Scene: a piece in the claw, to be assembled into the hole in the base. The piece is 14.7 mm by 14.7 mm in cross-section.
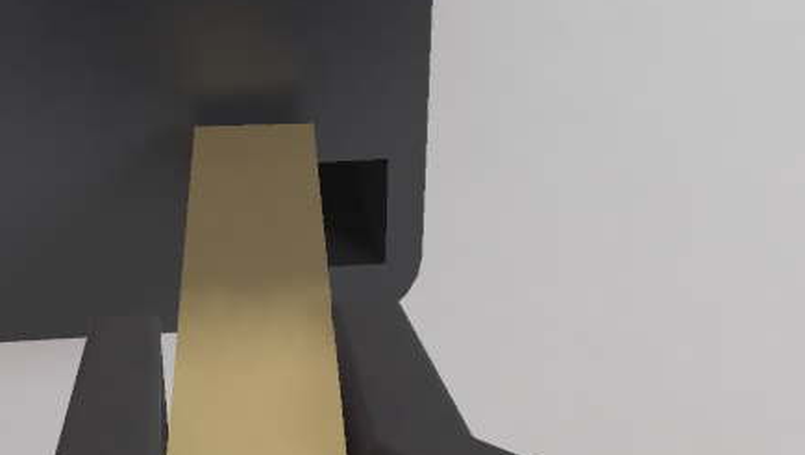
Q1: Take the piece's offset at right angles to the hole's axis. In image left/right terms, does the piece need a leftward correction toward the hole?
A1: No

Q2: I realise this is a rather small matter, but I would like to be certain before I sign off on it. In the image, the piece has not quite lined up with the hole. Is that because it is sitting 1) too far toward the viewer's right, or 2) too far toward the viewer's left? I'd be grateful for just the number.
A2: 2

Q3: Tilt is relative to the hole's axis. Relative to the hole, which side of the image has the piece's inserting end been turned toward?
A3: Right

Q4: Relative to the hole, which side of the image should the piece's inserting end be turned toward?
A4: Left

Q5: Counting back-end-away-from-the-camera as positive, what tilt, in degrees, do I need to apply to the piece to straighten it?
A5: -6 degrees

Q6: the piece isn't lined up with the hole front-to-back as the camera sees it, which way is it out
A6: forward, toward the camera

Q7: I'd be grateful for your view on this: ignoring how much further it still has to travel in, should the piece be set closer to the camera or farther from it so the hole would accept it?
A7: farther

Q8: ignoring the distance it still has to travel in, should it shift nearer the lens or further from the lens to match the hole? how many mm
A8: further from the lens, 11 mm
